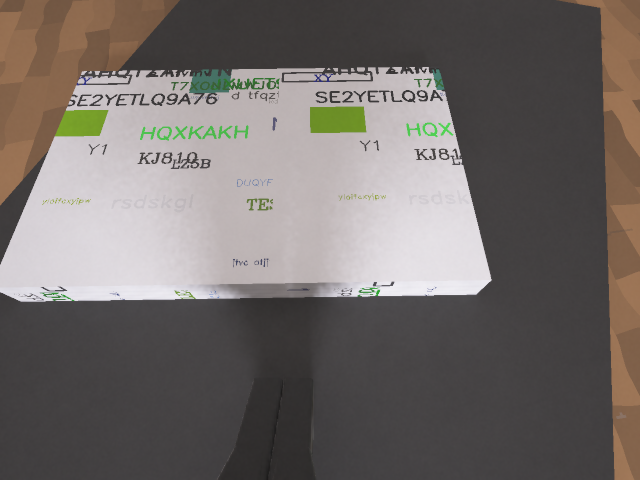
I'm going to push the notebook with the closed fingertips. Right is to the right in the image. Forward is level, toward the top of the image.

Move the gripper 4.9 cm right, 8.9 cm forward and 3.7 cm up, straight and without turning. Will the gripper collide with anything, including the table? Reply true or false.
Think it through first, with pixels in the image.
Path of the gripper's tip: (284, 405) to (456, 60)
Height above the table: 0.6 cm to 4.4 cm
Nothing is in the way.
Answer: false
